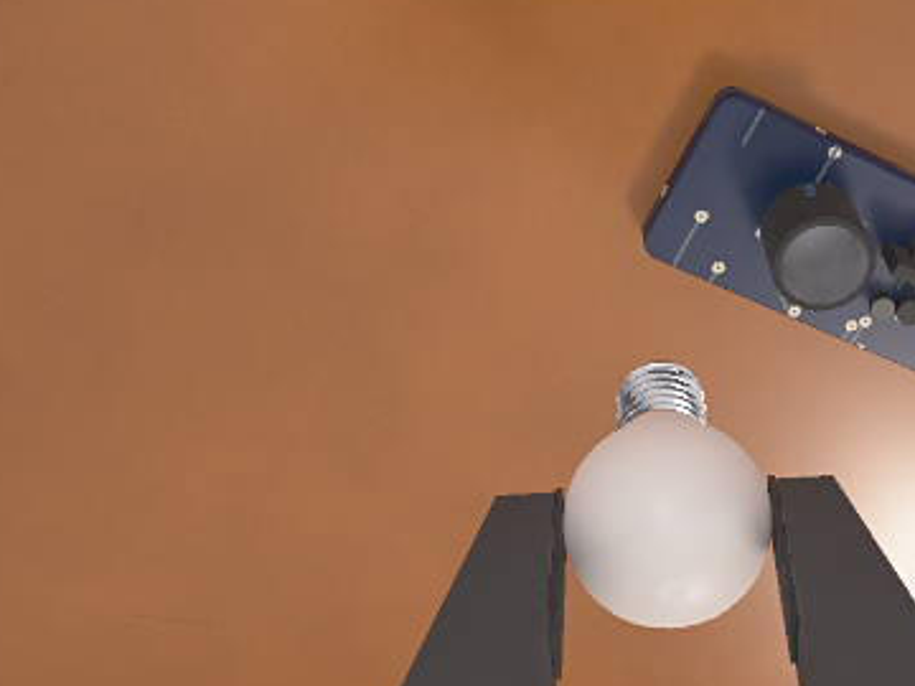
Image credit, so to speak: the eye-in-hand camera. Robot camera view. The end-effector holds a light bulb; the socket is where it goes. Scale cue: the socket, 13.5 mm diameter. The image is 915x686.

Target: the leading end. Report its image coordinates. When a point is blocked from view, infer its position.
(660, 395)
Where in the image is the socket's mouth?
(824, 265)
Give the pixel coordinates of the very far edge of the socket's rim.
(832, 302)
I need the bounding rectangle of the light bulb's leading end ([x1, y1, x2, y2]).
[618, 360, 702, 429]
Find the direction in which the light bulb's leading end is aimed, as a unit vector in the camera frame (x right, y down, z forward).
[-0.08, -0.52, 0.85]
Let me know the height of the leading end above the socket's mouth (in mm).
25.9
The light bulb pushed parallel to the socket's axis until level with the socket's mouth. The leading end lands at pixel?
(647, 304)
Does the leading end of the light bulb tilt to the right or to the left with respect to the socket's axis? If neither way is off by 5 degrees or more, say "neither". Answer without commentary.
neither
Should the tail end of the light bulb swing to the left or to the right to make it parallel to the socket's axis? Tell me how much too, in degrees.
3 degrees right
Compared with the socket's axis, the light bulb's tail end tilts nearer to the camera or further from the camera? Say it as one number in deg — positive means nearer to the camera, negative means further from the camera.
-1
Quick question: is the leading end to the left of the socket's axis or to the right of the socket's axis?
Left
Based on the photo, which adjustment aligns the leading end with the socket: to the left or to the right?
Right
